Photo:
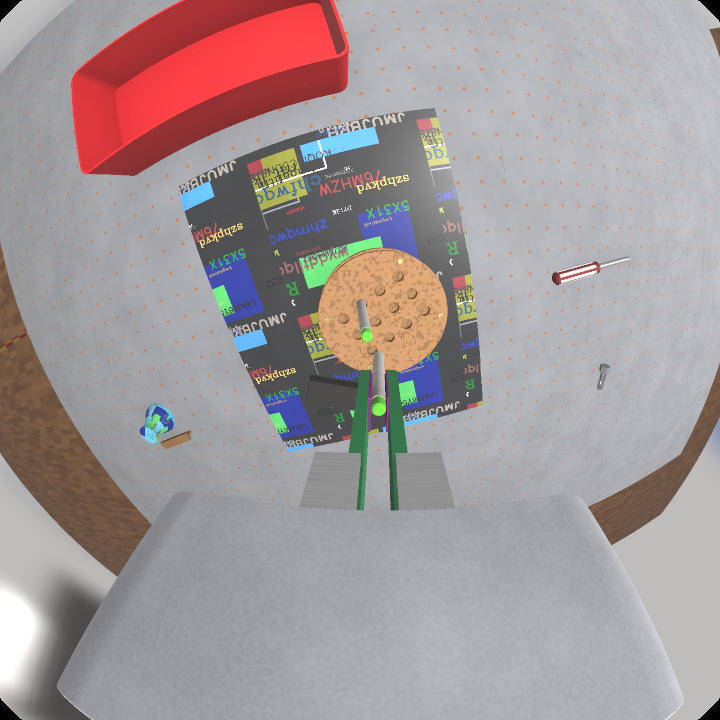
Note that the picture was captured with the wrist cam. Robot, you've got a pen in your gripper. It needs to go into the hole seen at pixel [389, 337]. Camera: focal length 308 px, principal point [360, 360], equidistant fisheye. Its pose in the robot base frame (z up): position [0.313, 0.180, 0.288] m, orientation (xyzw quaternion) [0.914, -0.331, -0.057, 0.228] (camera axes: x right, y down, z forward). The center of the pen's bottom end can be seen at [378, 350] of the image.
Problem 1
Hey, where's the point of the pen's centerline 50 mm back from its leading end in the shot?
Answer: [378, 374]
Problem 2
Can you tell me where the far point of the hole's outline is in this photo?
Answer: [390, 342]
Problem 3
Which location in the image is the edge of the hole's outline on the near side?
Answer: [387, 332]
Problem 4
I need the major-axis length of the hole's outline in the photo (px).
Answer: 11 px
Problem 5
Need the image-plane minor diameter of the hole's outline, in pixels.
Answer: 10 px
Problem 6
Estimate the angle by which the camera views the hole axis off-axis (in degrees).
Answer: 24°
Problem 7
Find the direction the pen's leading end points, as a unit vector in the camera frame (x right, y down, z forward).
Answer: [0.06, -0.35, 0.93]
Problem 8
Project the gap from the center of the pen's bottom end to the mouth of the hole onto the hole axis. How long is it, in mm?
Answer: 42.6 mm
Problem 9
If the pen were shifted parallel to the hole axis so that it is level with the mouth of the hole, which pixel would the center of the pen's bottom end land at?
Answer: [373, 331]
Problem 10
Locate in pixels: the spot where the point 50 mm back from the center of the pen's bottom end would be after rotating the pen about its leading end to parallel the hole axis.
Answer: [385, 382]
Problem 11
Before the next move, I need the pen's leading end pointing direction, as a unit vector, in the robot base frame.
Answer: [0.01, -0.15, -0.99]
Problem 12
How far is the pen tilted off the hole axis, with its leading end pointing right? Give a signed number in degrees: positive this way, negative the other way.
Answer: 4
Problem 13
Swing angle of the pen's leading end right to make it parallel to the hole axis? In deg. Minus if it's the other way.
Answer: -4
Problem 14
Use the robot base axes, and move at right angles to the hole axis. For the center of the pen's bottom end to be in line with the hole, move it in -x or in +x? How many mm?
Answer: +x, 7.2 mm
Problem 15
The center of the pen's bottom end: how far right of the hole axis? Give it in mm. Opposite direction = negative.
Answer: -12.2
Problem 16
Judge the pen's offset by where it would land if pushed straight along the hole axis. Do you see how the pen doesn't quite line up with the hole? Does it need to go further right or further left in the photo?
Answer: It needs to go further right.
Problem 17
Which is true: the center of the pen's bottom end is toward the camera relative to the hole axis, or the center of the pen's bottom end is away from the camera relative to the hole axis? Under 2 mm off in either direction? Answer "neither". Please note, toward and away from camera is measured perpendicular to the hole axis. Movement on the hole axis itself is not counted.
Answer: Toward
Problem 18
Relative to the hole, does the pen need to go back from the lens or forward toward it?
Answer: Back from the lens, 10.6 mm.
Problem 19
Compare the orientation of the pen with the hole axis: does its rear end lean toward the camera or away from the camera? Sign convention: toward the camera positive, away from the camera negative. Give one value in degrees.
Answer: 8
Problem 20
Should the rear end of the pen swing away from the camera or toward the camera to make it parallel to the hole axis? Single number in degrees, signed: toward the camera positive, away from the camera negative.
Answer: -8
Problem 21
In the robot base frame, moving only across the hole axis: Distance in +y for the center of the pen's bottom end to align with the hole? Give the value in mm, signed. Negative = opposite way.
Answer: -14.5
